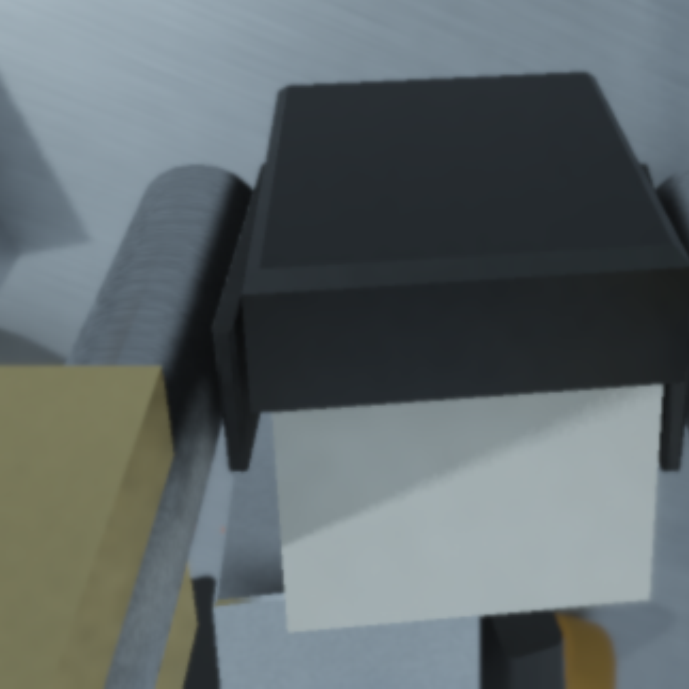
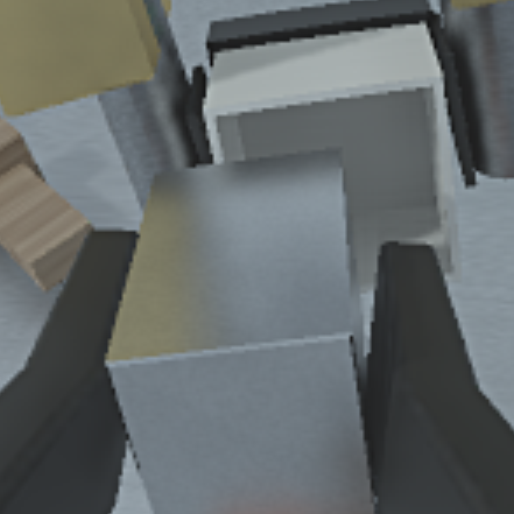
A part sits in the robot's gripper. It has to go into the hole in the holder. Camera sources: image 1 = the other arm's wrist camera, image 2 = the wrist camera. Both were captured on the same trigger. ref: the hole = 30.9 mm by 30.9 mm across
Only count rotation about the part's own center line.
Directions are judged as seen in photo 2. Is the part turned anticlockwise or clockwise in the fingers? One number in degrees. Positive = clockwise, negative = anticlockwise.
-11
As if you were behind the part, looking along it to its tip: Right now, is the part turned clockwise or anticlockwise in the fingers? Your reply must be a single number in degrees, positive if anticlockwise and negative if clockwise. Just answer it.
11
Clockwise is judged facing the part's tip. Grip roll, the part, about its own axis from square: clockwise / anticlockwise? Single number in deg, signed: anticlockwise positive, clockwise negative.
-11
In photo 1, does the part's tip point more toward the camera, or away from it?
Toward
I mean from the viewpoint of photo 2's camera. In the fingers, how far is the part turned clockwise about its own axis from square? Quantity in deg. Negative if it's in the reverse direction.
-11
